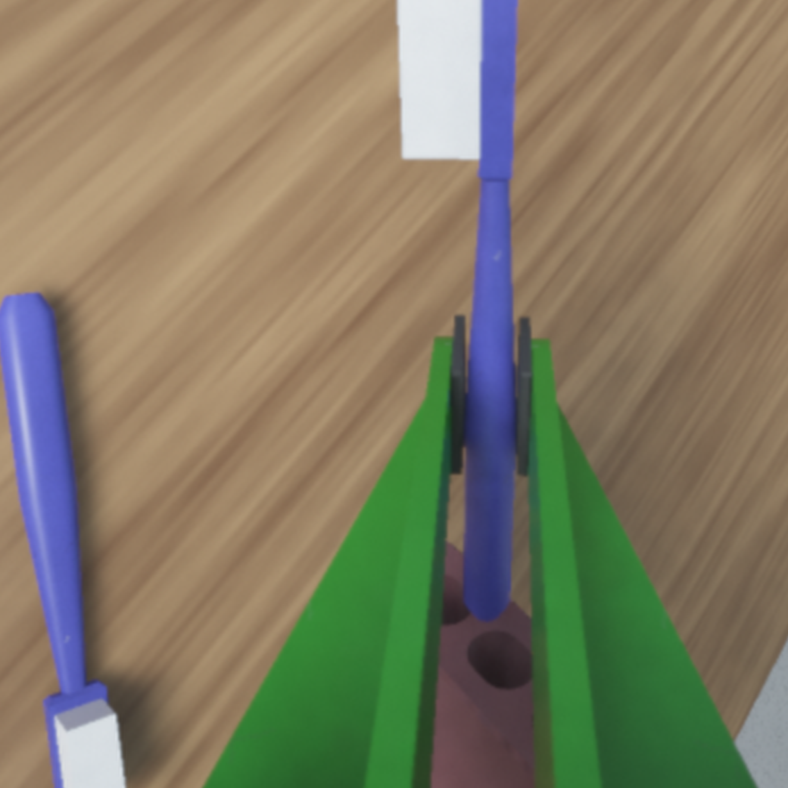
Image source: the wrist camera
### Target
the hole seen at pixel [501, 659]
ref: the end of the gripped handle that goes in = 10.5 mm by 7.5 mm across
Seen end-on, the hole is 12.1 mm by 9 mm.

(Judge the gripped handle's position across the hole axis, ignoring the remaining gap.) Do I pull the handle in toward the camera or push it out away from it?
Pull it in toward the camera, 9.5 mm.

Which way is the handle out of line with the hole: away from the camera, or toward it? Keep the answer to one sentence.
It is out of line away from the camera.

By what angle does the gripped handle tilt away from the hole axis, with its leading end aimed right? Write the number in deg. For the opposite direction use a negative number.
-1.8

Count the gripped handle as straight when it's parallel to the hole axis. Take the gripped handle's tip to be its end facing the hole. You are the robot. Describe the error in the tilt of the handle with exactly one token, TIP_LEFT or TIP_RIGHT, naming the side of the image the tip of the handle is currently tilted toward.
TIP_LEFT

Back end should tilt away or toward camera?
away

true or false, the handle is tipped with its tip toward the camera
false

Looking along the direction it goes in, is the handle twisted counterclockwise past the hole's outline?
No.

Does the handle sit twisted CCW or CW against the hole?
It sits twisted 39.0° CW.

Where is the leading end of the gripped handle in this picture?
[486, 606]

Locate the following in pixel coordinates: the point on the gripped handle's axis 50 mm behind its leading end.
[491, 358]

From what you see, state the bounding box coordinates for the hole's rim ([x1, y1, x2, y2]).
[466, 630, 536, 689]

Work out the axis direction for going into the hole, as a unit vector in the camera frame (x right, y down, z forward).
[0.02, 0.88, 0.47]

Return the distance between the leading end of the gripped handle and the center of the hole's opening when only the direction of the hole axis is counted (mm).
1.5 mm

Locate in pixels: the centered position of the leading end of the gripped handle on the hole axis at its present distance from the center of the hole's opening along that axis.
[501, 652]

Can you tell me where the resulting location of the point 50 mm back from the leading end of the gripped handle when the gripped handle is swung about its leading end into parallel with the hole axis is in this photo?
[480, 350]

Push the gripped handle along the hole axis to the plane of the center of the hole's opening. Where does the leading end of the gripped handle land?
[486, 612]
